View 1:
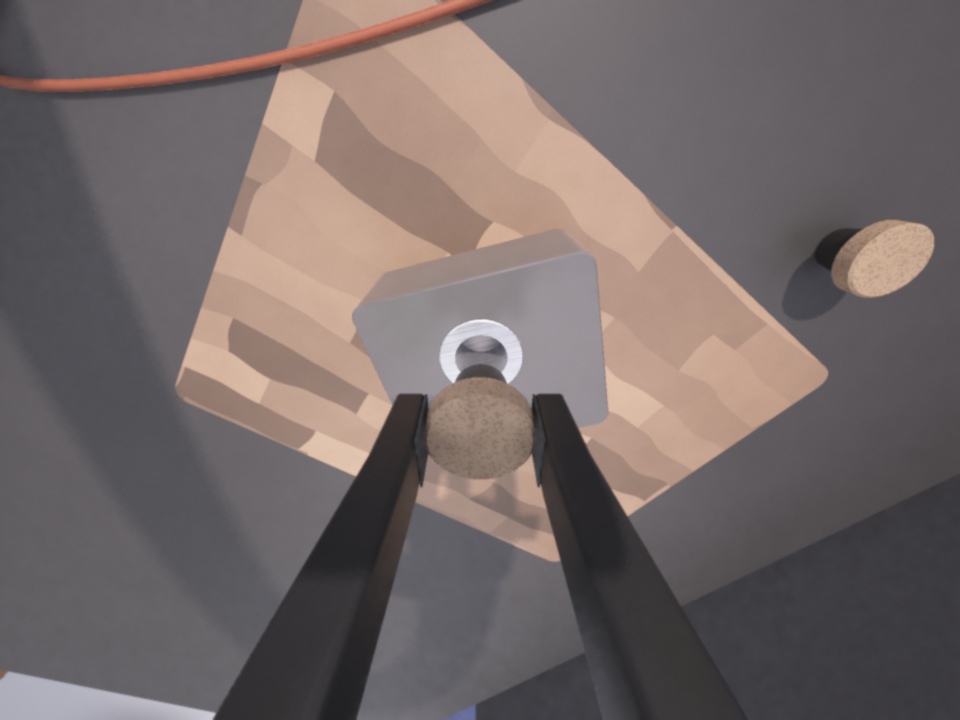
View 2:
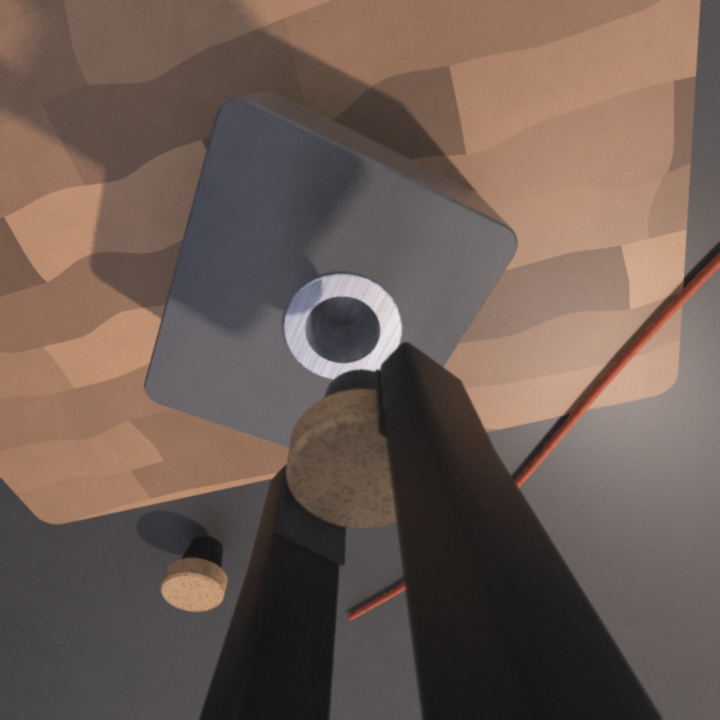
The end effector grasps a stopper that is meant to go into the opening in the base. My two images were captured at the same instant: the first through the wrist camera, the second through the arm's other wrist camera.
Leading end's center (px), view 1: (480, 386)
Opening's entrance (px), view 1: (481, 358)
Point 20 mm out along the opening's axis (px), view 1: (481, 388)
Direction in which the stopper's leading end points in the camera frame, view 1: [0.01, -0.50, 0.87]
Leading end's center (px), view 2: (360, 399)
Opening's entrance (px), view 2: (342, 331)
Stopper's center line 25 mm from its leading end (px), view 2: (363, 476)
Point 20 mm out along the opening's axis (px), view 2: (340, 368)
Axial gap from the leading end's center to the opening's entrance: 27.8 mm
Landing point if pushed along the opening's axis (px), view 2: (360, 342)
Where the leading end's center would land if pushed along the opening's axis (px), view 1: (480, 345)
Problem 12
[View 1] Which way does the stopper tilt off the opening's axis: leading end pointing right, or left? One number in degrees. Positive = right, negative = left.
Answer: +1
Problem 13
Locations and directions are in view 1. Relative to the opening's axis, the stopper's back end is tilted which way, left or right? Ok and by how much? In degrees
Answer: Left, 1°
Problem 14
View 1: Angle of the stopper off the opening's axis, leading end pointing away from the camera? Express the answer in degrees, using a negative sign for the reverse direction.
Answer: +1
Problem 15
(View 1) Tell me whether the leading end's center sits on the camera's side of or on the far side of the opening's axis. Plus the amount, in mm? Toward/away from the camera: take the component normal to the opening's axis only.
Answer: Camera's side, 6.1 mm
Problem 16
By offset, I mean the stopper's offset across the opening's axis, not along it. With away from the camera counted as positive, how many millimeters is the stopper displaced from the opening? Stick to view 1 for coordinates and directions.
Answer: -6.1 mm
